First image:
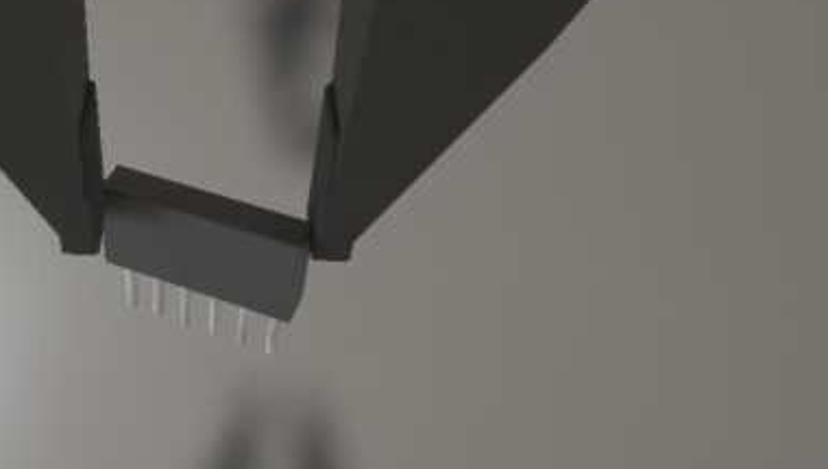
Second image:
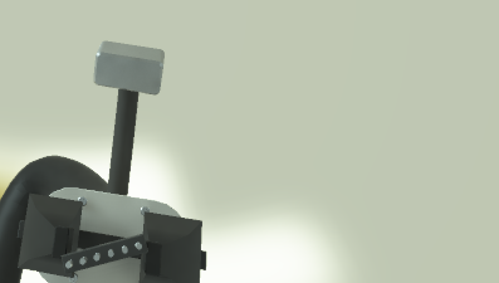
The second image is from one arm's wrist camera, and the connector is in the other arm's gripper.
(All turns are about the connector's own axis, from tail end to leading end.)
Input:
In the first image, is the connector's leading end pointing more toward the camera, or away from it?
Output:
Away
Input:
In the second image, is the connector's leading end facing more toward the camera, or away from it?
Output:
Toward
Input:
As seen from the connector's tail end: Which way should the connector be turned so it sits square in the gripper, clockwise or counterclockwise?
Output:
Counterclockwise
